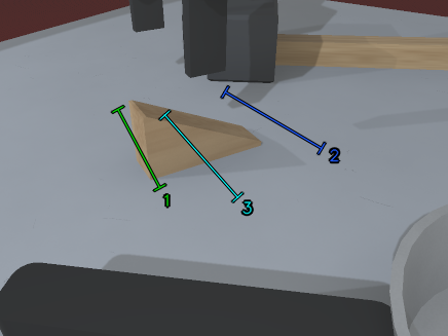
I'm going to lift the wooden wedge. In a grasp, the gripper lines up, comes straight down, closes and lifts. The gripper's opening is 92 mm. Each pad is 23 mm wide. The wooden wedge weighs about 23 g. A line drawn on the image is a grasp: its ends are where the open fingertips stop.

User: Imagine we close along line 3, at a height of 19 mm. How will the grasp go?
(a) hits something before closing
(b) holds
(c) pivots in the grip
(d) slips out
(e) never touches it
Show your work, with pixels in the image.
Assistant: Open fingertips: [164, 115] and [237, 197]
Way in: clear.
The fingers overlap it by 16 mm from their tips.
Width at the pads: 22 mm
Once gripped, the pads press on it head-on.
Weight: about 23 g
Center of mass: [183, 138], 3 mm horizontally from the middle of where it's gripped
The pads can hold that.
Answer: b
